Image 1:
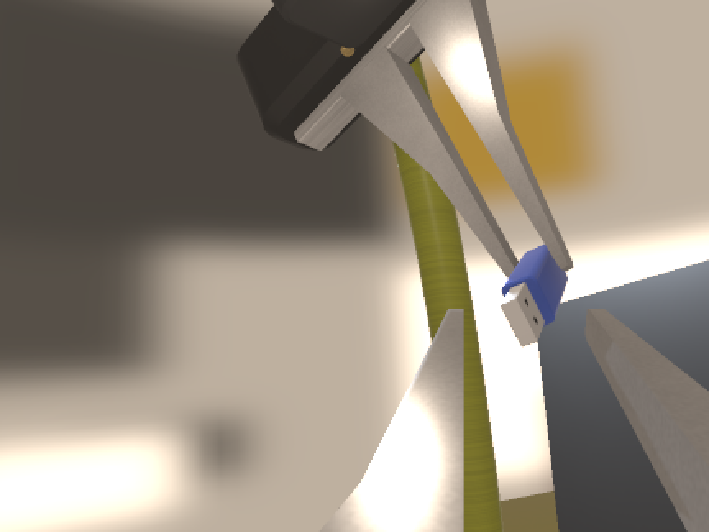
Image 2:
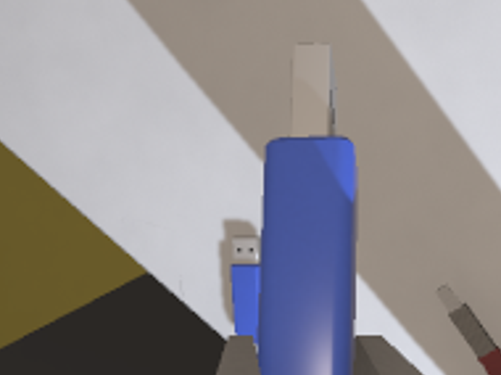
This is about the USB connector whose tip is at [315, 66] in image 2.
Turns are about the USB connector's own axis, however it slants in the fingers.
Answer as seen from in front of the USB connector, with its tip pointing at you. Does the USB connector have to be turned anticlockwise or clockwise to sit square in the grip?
Anticlockwise

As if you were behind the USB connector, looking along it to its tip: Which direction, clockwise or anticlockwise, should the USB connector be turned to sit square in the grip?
Clockwise

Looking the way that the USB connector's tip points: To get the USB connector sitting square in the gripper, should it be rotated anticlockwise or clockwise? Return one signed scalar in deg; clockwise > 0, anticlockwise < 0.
12

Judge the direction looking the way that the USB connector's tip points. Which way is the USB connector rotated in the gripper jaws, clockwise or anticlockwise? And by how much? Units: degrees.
12° anticlockwise
